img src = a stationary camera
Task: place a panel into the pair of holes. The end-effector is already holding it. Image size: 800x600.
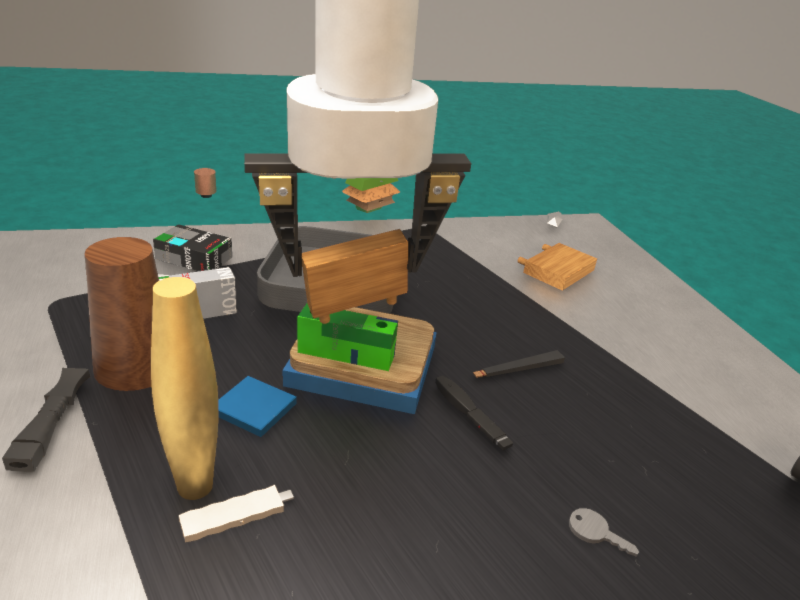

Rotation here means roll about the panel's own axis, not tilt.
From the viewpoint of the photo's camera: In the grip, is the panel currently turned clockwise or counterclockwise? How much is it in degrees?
12 degrees counterclockwise
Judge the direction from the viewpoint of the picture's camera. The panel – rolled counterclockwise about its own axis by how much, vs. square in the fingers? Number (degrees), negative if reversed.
12
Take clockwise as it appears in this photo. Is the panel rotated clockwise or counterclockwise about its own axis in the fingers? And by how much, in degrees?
12 degrees counterclockwise
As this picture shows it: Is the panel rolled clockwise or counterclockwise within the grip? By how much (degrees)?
12 degrees counterclockwise
